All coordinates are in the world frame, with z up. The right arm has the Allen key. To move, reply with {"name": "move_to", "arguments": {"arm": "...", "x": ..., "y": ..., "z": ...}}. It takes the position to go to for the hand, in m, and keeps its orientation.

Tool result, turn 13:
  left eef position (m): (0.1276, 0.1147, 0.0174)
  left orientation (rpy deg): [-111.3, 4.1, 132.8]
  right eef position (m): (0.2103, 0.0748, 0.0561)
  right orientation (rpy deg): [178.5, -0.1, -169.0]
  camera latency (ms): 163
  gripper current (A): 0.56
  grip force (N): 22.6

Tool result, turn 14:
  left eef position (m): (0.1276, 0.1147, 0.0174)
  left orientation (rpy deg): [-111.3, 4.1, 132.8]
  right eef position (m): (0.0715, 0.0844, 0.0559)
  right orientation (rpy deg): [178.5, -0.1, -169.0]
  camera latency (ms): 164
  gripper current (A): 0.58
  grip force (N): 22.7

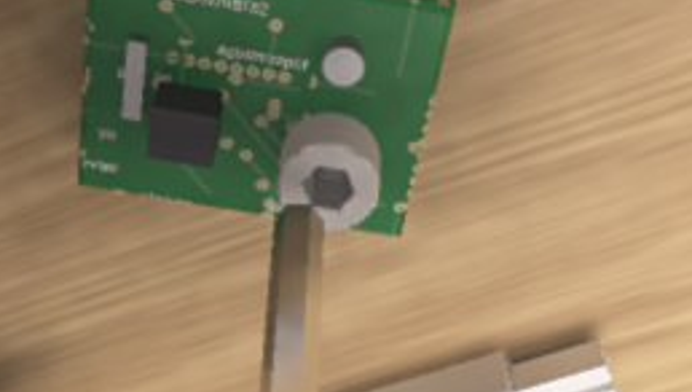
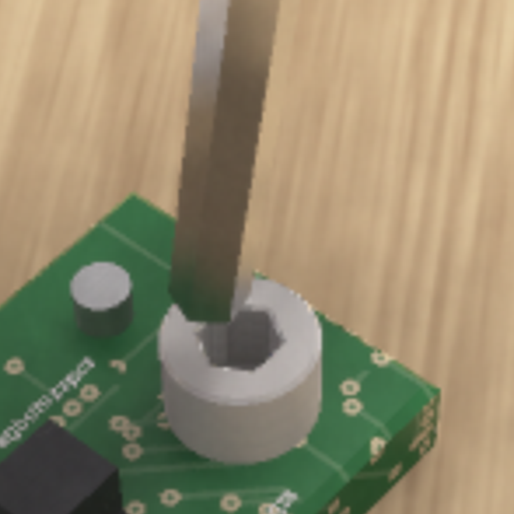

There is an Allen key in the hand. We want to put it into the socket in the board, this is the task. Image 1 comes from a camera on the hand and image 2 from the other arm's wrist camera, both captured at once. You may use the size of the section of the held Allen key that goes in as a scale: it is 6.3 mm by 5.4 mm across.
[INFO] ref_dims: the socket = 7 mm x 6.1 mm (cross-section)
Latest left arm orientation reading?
[-111.3, 4.1, 132.8]
